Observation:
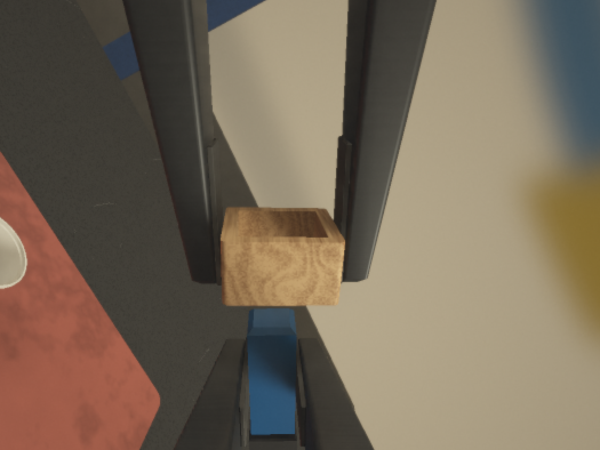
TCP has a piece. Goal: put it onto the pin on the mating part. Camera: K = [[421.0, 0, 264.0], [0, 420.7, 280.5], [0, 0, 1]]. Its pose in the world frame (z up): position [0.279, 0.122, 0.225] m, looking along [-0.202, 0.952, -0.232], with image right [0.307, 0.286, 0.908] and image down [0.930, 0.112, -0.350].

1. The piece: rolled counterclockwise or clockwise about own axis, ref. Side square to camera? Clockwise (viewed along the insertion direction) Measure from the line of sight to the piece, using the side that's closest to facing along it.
Counterclockwise
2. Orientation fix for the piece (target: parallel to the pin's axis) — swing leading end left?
No
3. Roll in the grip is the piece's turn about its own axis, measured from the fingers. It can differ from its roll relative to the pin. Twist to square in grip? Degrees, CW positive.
+2.4°
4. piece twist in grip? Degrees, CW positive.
-2.4°
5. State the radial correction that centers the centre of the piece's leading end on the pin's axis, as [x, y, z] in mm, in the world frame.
[-1.9, 1.3, -2.0]
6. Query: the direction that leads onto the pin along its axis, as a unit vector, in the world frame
[0.75, 0.52, -0.40]
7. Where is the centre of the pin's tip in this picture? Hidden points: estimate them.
(271, 317)
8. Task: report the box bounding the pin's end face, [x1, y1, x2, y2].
[252, 308, 290, 327]
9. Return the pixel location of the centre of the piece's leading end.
(277, 280)
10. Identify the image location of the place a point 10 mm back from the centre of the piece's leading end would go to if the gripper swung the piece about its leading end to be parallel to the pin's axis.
(277, 252)
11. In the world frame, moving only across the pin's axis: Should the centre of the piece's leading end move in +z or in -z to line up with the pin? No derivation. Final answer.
-z
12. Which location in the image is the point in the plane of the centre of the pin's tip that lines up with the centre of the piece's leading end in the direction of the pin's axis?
(277, 320)
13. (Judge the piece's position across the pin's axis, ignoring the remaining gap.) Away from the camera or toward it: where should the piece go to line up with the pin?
Away from it
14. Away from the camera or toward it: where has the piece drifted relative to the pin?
Toward it
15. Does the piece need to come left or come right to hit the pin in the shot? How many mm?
Left, 2.1 mm
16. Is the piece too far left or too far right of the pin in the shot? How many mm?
Right, 2.1 mm
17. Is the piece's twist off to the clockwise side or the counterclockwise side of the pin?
counterclockwise
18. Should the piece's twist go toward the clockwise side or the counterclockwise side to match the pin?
clockwise
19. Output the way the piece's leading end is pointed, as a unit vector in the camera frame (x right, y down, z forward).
[-0.02, 0.90, 0.43]
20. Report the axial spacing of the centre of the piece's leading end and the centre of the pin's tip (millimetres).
15.5 mm
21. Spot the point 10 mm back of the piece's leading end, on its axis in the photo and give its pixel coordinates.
(278, 252)
